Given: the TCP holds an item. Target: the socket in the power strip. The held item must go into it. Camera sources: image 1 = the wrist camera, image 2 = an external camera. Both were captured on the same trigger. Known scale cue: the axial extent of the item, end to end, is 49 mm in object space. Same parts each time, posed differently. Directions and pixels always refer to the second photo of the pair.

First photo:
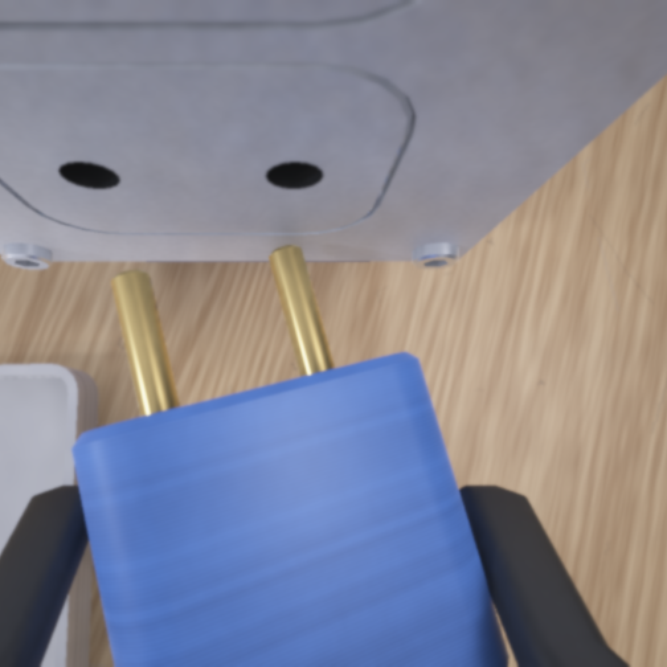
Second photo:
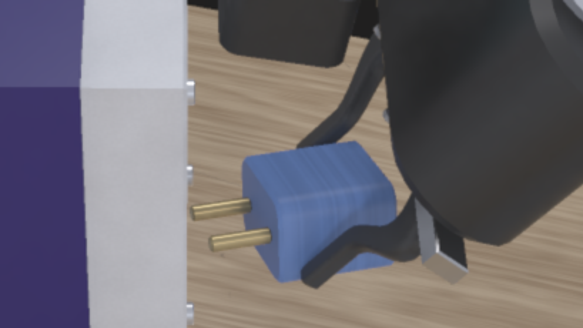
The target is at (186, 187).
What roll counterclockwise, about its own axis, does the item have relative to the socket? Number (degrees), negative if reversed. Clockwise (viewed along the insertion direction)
-15.9

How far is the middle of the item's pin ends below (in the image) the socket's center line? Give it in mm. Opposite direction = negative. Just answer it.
+10.7

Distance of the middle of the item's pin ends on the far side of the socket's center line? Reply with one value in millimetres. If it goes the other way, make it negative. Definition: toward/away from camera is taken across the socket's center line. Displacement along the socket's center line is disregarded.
+9.4

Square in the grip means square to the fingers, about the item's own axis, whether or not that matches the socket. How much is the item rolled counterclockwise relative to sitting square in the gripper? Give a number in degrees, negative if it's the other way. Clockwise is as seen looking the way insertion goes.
-16.1
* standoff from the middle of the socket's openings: 3.6 mm

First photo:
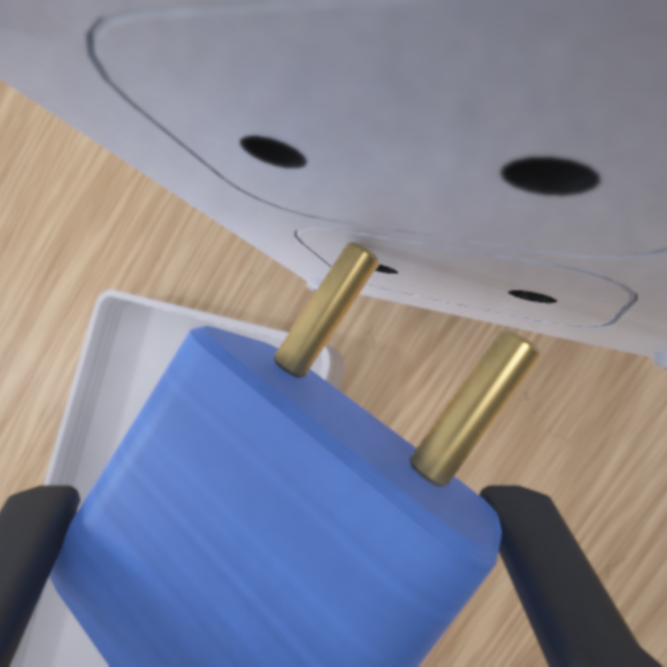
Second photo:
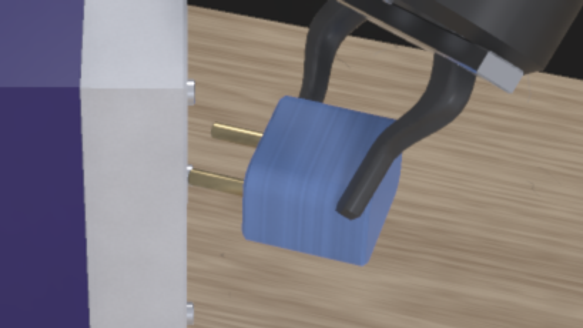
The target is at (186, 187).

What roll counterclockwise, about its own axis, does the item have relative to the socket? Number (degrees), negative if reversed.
+0.5

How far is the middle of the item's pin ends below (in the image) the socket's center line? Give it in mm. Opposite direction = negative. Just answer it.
-9.0

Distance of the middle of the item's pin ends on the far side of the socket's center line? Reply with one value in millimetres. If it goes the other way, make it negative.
-6.5

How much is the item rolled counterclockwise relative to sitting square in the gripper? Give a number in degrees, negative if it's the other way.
+30.7
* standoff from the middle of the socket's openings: 3.7 mm

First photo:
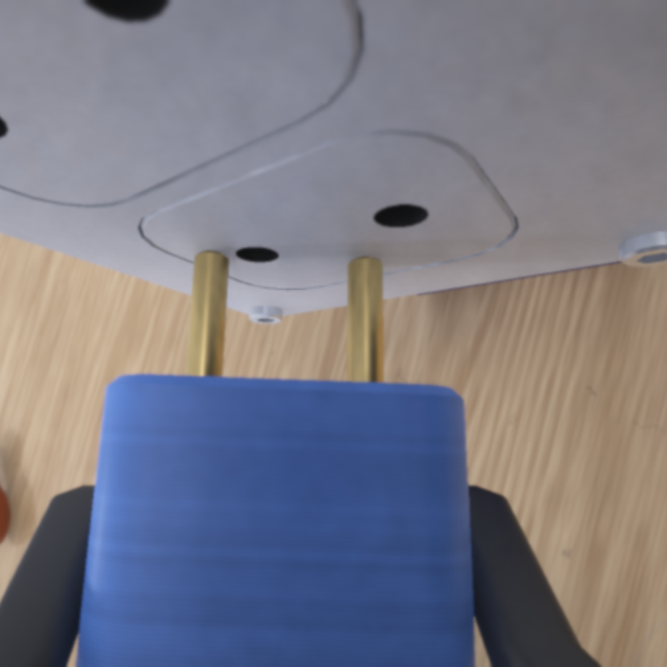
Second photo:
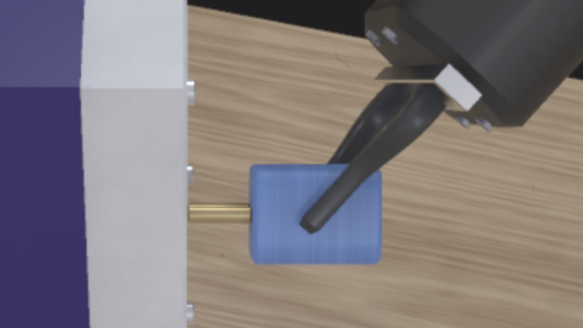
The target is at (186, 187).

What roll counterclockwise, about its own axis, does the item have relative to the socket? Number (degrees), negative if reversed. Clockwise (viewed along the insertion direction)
-39.1

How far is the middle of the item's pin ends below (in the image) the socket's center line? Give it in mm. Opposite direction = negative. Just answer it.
+6.5

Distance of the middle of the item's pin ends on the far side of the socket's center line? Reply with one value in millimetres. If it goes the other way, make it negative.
-3.2

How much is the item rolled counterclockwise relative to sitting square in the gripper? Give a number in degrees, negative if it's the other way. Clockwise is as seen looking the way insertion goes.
-0.6
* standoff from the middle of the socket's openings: 0.2 mm

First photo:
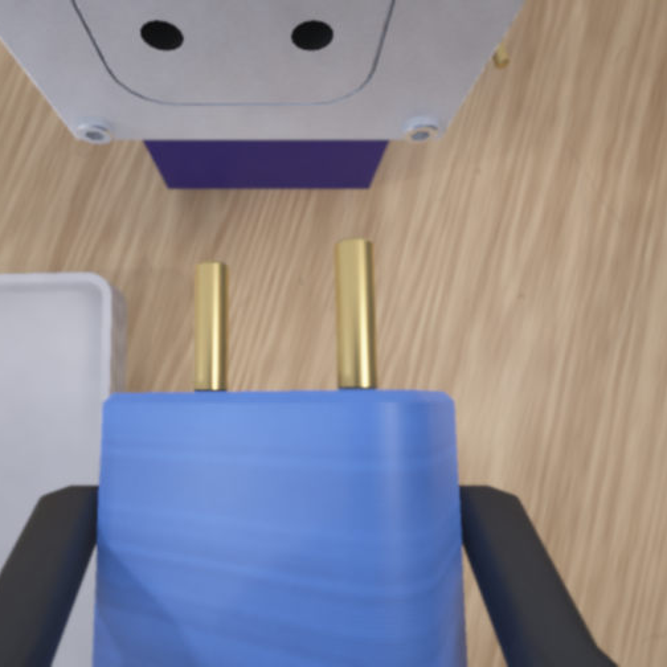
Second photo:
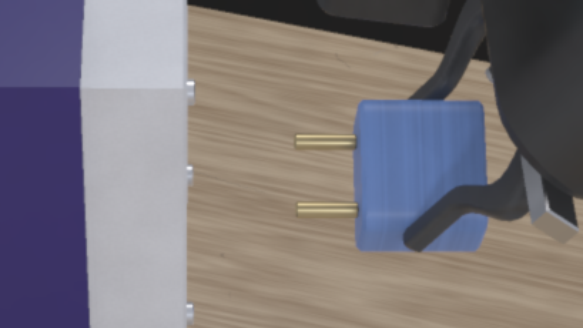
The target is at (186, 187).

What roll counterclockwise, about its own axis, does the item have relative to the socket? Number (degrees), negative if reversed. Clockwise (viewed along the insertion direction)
+27.9

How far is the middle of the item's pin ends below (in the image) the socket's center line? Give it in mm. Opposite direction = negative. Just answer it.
-3.3

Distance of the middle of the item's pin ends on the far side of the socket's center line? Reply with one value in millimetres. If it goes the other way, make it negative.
+4.0

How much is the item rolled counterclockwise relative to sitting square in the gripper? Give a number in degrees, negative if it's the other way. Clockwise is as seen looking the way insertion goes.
+27.9
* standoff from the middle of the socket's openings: 28.3 mm

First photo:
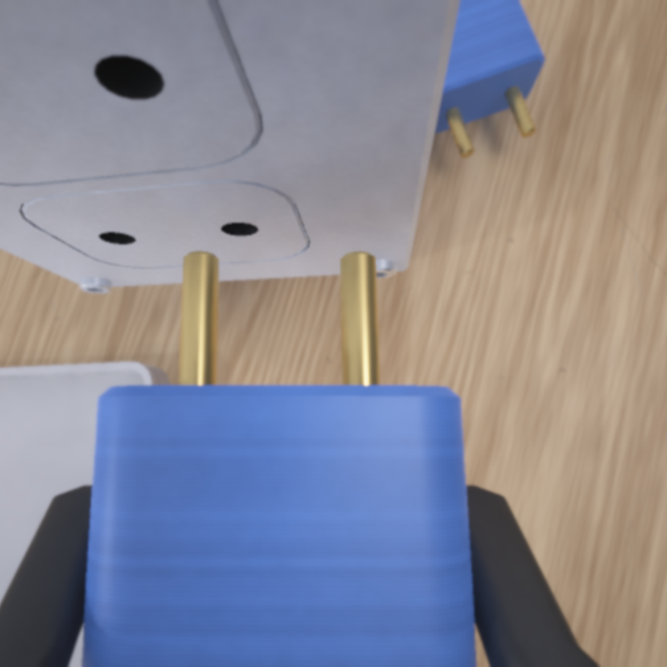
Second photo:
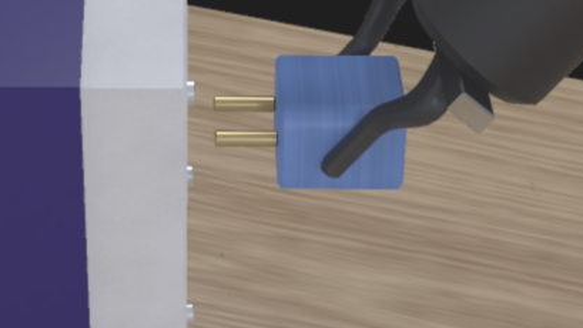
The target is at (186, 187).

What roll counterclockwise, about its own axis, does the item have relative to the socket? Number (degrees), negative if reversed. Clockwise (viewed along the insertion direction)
-11.1

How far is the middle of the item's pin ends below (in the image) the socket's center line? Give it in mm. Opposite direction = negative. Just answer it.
-17.4

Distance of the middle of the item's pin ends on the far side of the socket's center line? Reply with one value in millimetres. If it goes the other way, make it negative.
+7.5

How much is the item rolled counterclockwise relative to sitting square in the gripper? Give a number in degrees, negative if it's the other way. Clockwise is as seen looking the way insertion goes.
0.0
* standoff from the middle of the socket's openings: 7.2 mm
